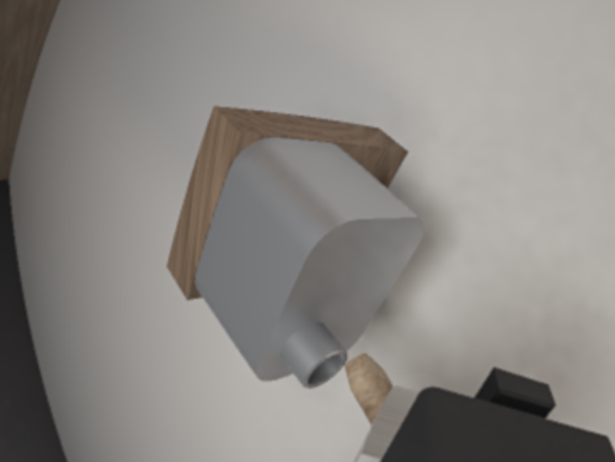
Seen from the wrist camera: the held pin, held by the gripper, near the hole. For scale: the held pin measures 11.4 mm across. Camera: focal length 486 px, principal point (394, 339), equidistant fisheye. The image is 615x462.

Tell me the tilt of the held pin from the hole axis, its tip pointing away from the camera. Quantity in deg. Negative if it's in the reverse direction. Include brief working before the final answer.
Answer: If it were straight, the held pin would be seen about 70° from end-on
It's seen about 78° from end-on
Its tail end leans 78 - 70 = 8° farther from the camera, so its tip points closer to the camera
=> -8
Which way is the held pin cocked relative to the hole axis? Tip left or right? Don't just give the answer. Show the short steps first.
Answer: Tip at (355, 359)
10 mm back along its center line: (372, 389)
If it were straight, that would be at (376, 384)
The difference has a component of 5.6 px left
At about 3.47 px/mm, that's 5.6 / 3.47 = 1.6 mm
Its tail end leans asin(1.6 / 10) = 9° that way, so its tip points right
=> Right
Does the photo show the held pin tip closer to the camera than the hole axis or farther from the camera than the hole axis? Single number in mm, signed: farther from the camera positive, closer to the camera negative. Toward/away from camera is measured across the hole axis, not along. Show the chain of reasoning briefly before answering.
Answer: Tip at (355, 359), hole at (326, 370)
Gap along the axis ≈ 1.0 mm
Pushed straight in, it lands at (353, 357)
Its miss has a component of 7.0 px farther from the camera
Scale that way ≈ 1.24 px/mm
Offset = 7.0 / 1.24 = 5.6 mm
=> 5.6
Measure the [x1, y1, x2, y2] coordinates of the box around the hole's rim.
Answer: [308, 355, 343, 385]
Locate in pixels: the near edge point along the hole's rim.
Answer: (320, 364)
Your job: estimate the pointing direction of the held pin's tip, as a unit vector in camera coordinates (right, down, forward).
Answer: [-0.51, -0.84, 0.20]
